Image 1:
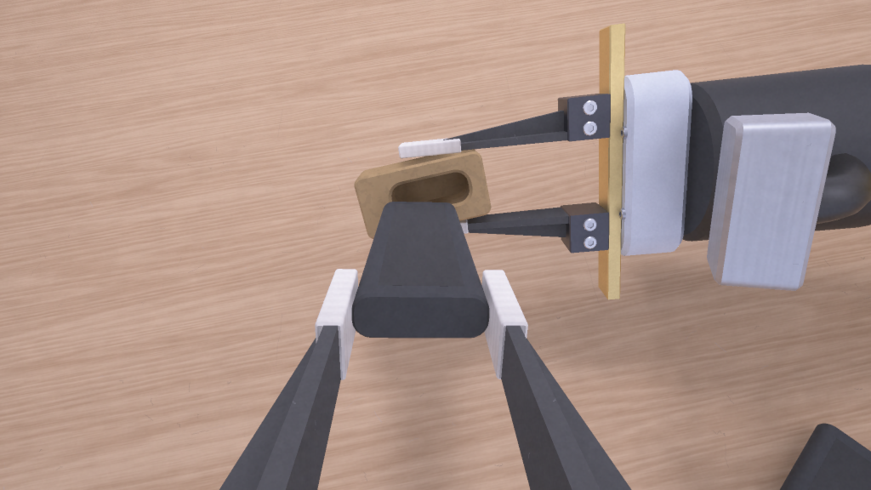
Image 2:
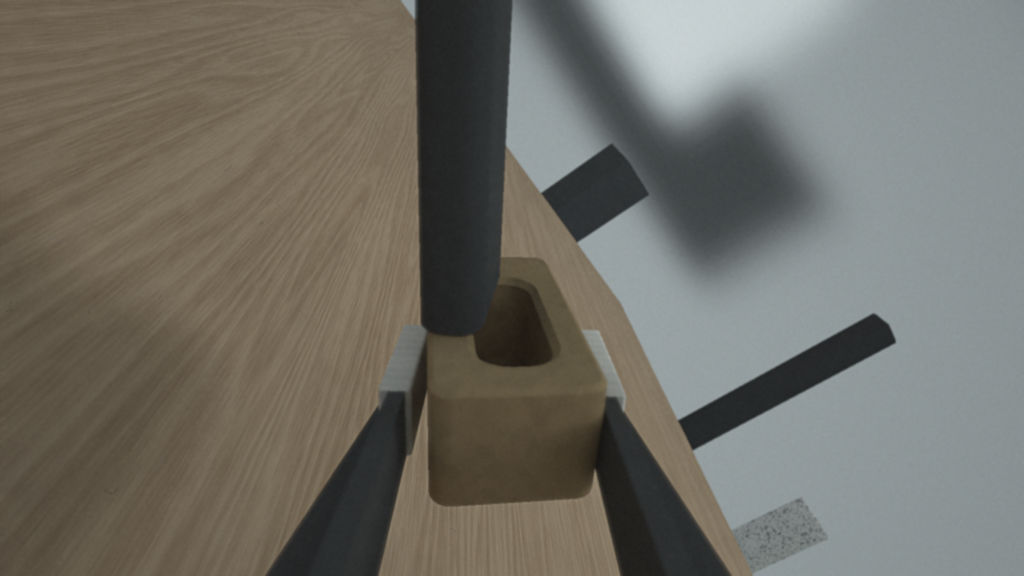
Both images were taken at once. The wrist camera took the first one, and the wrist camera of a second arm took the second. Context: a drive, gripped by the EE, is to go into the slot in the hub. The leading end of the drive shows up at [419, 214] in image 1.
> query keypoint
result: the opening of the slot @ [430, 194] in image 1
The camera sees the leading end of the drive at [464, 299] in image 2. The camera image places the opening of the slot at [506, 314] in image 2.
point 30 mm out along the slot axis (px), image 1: [432, 210]
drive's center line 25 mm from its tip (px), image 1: [419, 230]
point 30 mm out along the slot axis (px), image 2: [515, 150]
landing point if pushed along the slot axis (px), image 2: [464, 300]
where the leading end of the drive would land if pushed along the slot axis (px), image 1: [419, 214]
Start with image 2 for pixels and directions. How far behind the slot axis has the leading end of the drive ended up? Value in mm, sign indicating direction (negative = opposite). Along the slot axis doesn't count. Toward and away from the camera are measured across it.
5.6
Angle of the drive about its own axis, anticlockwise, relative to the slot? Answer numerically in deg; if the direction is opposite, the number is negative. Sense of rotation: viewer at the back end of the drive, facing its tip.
-14
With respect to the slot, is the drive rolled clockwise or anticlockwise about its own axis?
clockwise
